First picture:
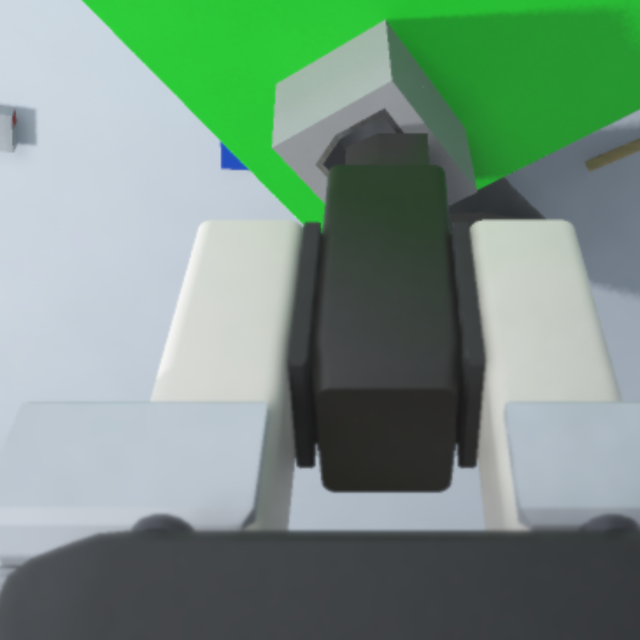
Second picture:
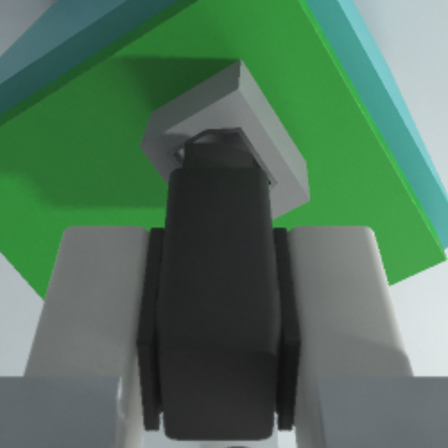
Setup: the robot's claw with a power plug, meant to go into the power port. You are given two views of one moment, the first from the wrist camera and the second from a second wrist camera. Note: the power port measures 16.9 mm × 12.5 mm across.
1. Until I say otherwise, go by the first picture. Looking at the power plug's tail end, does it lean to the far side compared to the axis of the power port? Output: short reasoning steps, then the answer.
If it were straight, the power plug would be seen about 40° from end-on
It's seen about 34° from end-on
Its tail end leans 40 - 34 = 6° to the near side, so its leading end points to the far side
Final answer: no
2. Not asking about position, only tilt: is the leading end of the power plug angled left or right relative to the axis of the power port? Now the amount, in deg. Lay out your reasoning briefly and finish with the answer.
Leading end at (386, 178)
50 mm back along its center line: (386, 435)
If it were straight, that would be at (410, 465)
The difference has a component of 21.3 px left
At about 9.07 px/mm, that's 21.3 / 9.07 = 2.3 mm
Its tail end leans asin(2.3 / 50) = 3° that way, so its leading end points right
Final answer: 3° right
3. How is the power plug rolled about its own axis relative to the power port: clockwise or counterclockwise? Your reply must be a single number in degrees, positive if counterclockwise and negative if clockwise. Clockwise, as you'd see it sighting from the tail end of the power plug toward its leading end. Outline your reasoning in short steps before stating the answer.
Across its leading end, its midline runs from (347, 178) to (425, 178)
Matched to the power port, that would run from (353, 195) to (420, 160)
So it's rolled about 33° clockwise
Final answer: -33
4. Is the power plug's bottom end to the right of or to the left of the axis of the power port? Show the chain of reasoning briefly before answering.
Leading end at (386, 178), power port at (377, 170)
Gap along the axis ≈ 2.3 mm
Pushed straight in, it lands at (385, 168)
Its miss has a component of 8.2 px right
Scale that way ≈ 6.44 px/mm
Offset = 8.2 / 6.44 = 1.3 mm
Final answer: right
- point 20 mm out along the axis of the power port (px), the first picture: (384, 262)
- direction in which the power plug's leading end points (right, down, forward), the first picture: [0.00, -0.59, 0.81]
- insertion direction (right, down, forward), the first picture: [-0.05, -0.67, 0.74]
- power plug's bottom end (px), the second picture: (218, 180)
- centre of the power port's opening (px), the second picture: (226, 173)
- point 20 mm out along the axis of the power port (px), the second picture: (220, 228)
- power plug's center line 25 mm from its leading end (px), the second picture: (218, 267)
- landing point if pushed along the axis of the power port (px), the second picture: (219, 175)
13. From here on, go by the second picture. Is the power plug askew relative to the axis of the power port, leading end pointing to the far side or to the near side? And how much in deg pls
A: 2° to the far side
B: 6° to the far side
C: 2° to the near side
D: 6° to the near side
D
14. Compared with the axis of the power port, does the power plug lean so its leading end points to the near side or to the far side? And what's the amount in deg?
6° to the near side
